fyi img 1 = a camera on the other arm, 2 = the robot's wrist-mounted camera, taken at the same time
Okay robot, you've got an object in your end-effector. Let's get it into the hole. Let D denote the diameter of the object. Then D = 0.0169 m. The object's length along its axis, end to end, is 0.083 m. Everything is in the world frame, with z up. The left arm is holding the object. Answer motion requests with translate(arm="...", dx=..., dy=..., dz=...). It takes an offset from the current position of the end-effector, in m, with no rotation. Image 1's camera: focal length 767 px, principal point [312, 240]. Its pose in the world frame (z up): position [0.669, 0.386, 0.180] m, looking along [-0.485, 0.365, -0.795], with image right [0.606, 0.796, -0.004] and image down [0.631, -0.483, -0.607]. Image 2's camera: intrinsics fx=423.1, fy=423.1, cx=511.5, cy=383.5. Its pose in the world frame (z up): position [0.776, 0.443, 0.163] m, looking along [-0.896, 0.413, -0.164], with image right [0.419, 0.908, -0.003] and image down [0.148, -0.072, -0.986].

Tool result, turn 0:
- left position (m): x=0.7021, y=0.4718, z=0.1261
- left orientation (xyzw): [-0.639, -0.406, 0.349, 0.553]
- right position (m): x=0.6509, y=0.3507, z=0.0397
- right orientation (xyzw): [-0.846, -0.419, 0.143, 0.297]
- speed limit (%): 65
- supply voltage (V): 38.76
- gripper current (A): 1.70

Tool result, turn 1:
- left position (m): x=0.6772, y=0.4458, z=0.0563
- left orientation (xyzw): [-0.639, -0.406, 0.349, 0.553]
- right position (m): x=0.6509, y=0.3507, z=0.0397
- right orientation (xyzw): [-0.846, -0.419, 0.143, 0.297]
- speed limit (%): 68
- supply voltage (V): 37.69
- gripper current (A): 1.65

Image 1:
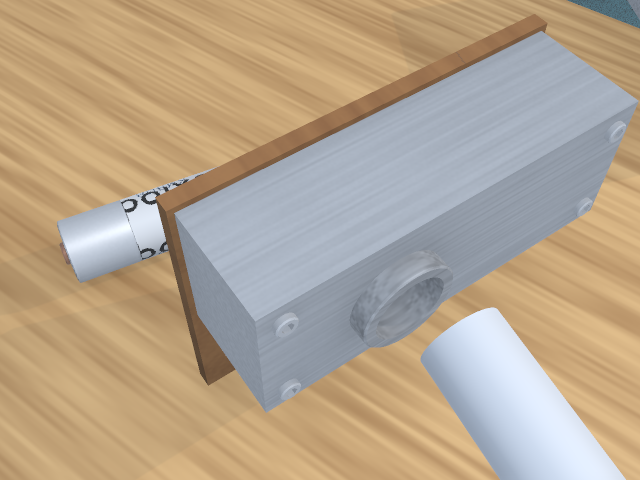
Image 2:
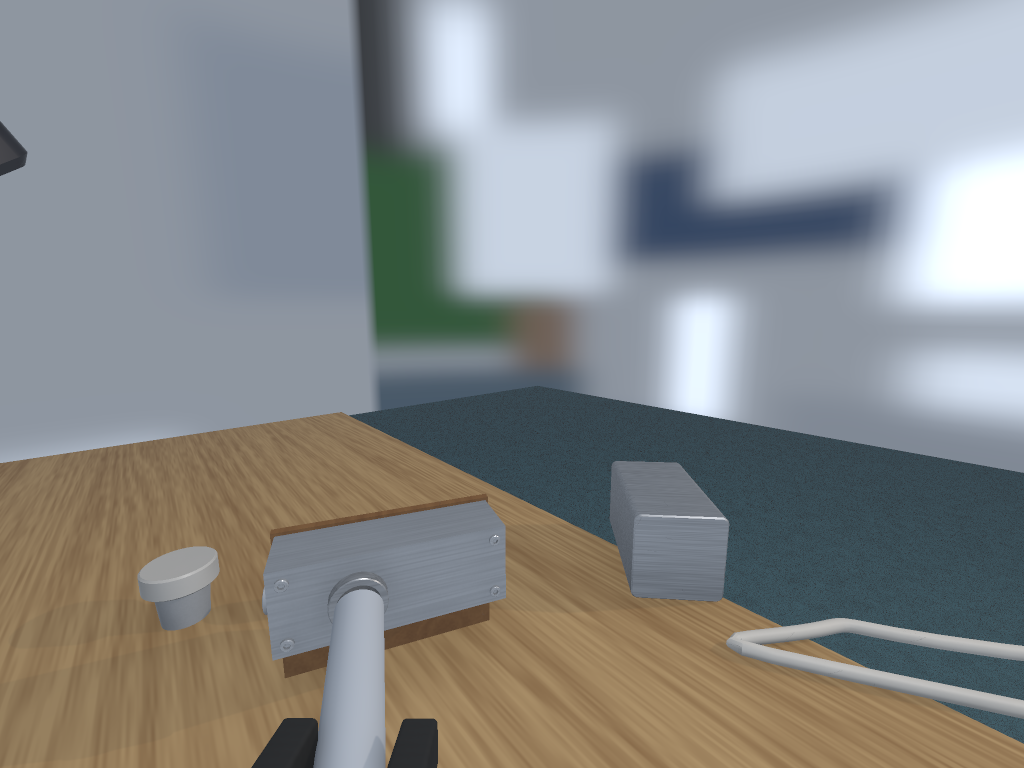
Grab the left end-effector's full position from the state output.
x=0.6772, y=0.4458, z=0.0563
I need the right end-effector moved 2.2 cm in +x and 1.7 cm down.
translate(arm="right", dx=0.0220, dy=0.0000, dz=-0.0170)
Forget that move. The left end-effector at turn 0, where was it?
x=0.7021, y=0.4718, z=0.1261
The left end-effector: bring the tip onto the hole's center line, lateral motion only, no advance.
translate(arm="left", dx=0.0000, dy=0.0000, dz=-0.0076)
